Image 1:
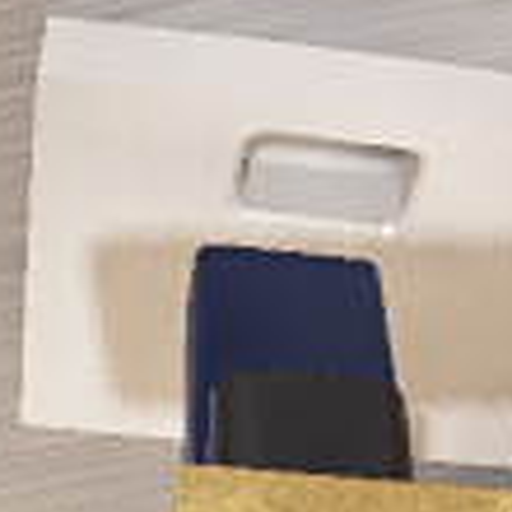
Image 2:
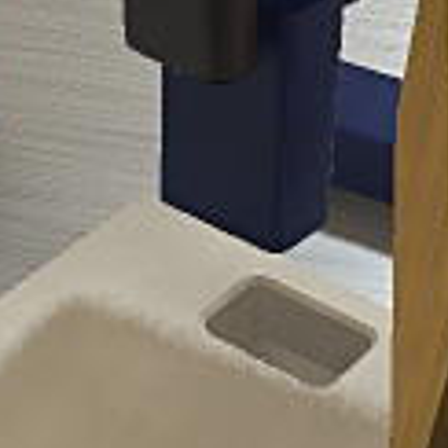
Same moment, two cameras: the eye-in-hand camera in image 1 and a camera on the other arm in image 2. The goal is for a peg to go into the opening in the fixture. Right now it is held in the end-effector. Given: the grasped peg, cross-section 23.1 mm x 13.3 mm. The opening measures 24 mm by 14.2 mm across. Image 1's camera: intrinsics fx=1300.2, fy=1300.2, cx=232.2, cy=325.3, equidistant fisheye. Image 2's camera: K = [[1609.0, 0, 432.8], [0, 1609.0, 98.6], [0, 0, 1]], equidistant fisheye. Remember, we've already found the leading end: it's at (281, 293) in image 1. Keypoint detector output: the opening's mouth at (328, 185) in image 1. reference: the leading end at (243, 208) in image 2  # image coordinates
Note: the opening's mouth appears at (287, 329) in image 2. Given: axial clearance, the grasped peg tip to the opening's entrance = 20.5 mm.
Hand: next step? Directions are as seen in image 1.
Swing the peg's tail end 6° away from the viewer, pivoting on its leading end. Shift the peg 0.0069 m to the right. Then slide it straight in.
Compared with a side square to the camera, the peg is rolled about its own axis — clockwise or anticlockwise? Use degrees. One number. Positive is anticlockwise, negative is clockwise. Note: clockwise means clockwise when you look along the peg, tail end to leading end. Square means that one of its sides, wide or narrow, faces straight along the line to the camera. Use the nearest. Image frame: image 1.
-12
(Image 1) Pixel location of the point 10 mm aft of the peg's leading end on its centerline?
(285, 346)
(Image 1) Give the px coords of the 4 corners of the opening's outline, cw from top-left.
(248, 134), (425, 155), (401, 232), (233, 213)
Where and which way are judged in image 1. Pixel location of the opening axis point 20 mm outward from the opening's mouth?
(336, 289)
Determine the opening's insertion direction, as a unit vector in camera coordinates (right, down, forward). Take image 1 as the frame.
[0.00, -0.73, 0.69]
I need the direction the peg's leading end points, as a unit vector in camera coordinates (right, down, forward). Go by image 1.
[-0.01, -0.65, 0.76]
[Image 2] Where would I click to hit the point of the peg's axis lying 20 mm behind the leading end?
(248, 86)
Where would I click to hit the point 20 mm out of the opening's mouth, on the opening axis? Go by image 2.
(285, 224)
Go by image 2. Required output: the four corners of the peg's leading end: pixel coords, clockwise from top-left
(153, 197), (212, 163), (334, 219), (277, 257)
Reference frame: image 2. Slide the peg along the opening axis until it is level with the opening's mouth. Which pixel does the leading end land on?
(247, 315)
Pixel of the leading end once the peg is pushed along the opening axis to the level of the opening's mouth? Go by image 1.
(277, 186)
